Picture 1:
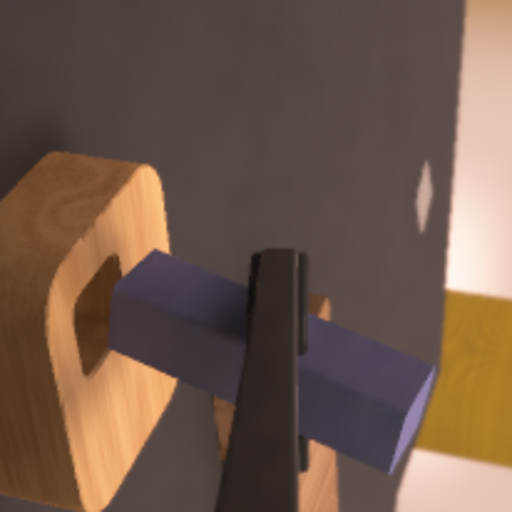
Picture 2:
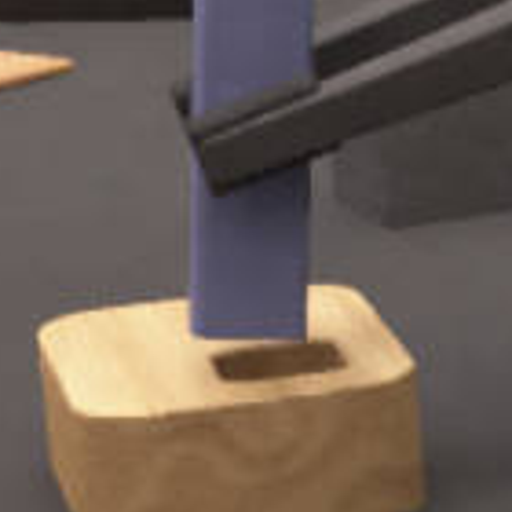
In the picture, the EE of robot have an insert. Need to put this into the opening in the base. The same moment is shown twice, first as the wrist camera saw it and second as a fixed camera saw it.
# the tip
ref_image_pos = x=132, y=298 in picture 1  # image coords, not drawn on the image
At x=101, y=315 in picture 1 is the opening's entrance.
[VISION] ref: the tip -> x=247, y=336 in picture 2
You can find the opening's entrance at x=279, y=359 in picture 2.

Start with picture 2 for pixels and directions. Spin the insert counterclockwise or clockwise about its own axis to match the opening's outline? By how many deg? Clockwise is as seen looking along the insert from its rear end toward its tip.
4° counterclockwise
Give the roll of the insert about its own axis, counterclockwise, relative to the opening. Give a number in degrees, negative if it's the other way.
-4
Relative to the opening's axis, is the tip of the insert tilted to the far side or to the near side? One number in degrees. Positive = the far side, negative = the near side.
-11
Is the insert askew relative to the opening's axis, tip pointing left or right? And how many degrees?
6° left
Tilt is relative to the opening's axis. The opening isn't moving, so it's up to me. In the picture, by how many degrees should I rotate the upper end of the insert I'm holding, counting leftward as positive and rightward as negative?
6°
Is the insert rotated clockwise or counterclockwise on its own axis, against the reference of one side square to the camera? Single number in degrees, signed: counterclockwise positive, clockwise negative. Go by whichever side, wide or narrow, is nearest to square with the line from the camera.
5
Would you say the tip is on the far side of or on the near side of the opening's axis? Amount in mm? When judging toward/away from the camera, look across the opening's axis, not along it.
2 mm to the near side
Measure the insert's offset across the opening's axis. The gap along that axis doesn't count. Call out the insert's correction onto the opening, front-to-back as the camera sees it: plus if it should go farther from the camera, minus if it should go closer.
+2 mm
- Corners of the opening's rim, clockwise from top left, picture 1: x=116, y=249, x=127, y=323, x=86, y=383, x=72, y=307
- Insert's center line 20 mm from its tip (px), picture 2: x=251, y=150
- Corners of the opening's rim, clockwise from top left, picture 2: x=207, y=352, x=330, y=336, x=353, y=367, x=226, y=383
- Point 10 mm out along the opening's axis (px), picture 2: x=271, y=270
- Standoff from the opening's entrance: 3 mm
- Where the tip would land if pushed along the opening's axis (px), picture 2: x=250, y=366
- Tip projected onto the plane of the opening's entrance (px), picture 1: x=111, y=294
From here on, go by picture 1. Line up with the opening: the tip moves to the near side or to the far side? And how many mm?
2 mm to the near side
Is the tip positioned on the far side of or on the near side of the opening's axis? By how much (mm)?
2 mm to the far side
